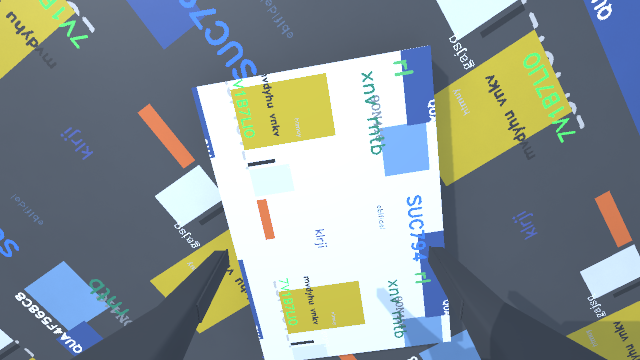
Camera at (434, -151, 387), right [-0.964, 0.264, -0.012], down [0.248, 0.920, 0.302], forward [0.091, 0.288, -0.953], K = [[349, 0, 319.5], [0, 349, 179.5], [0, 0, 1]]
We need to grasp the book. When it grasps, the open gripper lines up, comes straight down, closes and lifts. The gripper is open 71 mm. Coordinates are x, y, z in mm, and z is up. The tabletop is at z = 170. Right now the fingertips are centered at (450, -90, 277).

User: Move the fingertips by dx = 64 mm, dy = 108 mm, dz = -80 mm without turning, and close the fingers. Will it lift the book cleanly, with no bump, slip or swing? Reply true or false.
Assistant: false
